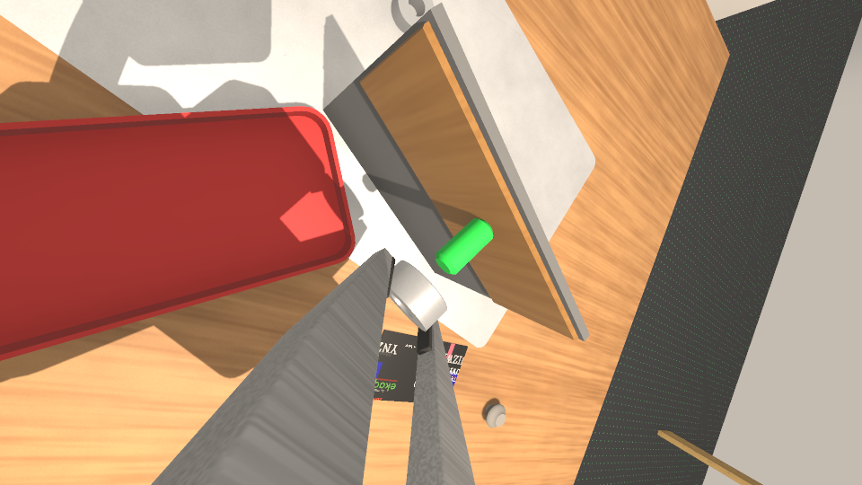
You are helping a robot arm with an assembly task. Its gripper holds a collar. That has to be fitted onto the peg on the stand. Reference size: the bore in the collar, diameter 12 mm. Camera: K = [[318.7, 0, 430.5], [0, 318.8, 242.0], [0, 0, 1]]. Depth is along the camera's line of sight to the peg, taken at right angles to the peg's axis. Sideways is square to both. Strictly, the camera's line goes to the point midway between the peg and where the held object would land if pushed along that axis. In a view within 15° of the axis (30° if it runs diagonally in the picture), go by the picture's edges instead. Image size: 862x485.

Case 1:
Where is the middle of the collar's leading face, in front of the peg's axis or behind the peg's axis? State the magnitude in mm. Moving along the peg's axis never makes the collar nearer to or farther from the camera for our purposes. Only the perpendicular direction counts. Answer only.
in front, 0.1 mm
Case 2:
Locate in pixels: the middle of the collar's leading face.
(423, 285)
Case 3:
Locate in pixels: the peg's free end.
(443, 266)
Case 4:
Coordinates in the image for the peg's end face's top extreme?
(436, 258)
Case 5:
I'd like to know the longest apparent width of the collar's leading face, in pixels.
68 px
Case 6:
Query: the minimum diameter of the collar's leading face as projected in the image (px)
13 px
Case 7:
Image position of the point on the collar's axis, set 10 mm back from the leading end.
(404, 303)
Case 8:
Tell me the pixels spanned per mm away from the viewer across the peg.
0.7
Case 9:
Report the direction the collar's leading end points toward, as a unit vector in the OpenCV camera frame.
[0.71, -0.64, 0.30]
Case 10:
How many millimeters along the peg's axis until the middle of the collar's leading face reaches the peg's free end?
11.0 mm
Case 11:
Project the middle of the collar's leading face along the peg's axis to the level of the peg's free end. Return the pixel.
(443, 266)
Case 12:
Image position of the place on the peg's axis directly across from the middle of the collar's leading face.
(423, 285)
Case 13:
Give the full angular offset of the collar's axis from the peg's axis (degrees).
0.1°
